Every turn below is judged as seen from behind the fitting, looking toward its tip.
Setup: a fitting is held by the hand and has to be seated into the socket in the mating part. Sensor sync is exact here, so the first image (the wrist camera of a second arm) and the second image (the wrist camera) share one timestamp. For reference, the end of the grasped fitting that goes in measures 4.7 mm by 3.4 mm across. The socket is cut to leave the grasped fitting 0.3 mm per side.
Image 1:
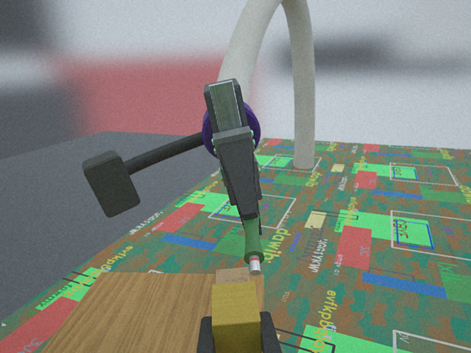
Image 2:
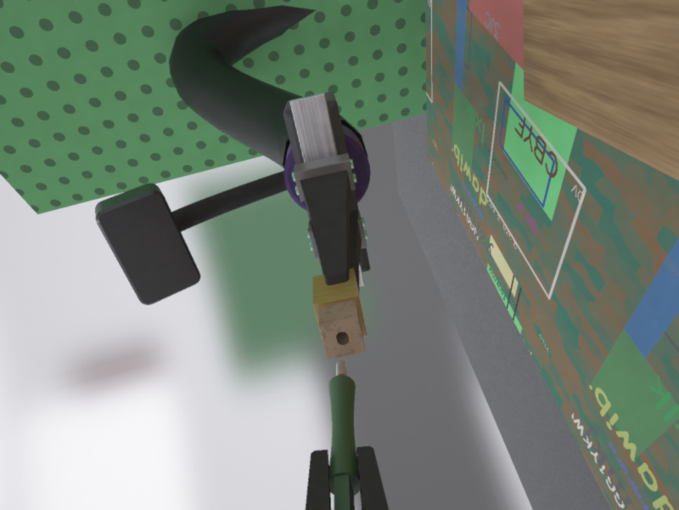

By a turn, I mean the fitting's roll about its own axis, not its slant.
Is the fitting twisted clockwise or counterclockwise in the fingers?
Counterclockwise
